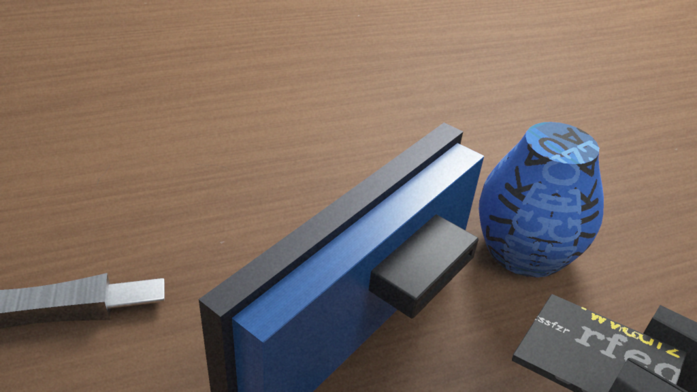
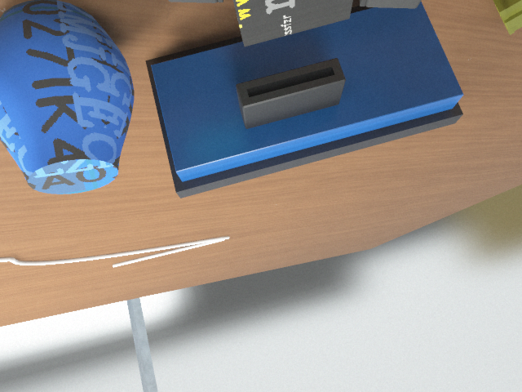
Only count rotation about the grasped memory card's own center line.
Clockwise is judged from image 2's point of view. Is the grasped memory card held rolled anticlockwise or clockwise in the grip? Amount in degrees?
17° anticlockwise
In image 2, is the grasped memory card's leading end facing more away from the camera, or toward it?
Away
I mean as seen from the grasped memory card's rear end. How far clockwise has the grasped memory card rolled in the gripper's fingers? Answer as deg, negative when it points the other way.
-17
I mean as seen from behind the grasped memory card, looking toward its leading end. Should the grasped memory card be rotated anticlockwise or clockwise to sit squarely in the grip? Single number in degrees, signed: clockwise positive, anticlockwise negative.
17
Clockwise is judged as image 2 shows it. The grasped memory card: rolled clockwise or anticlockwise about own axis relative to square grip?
Anticlockwise
